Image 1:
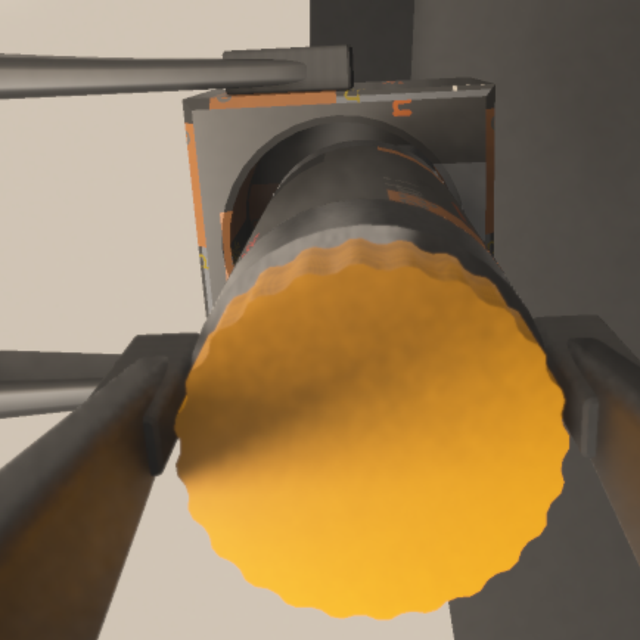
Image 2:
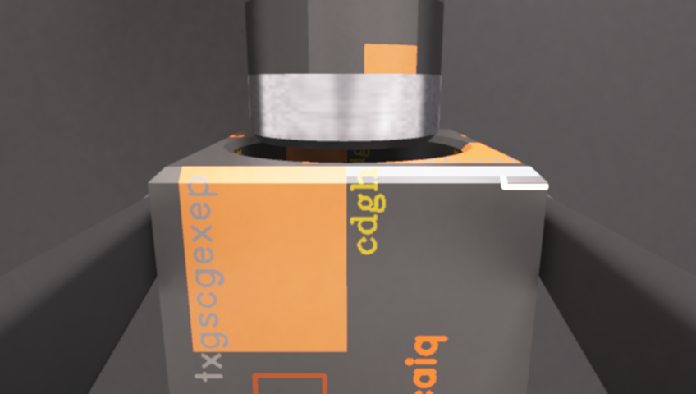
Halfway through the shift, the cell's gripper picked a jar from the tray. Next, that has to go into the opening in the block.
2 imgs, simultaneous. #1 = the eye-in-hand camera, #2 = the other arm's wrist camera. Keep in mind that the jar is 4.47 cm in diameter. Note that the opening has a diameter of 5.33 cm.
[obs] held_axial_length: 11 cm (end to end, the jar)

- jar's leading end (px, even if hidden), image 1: [362, 238]
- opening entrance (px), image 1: [344, 242]
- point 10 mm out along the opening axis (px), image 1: [343, 251]
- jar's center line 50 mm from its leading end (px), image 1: [364, 299]
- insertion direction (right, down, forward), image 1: [0.00, -0.34, 0.94]
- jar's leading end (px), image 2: [344, 137]
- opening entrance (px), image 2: [347, 142]
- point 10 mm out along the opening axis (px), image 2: [347, 99]
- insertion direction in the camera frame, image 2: [0.00, 0.97, 0.24]
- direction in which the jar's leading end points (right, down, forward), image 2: [0.00, 0.97, 0.24]
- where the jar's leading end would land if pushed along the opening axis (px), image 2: [344, 140]
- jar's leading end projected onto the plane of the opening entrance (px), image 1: [361, 238]
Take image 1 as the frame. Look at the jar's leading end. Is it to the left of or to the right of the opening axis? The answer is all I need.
right
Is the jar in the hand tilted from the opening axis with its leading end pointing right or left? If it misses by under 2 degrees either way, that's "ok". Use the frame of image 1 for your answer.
ok
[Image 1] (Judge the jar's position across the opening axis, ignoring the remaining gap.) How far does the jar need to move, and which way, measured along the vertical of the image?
0.9 mm toward the bottom
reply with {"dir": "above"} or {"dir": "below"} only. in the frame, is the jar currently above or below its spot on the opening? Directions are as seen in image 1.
{"dir": "above"}
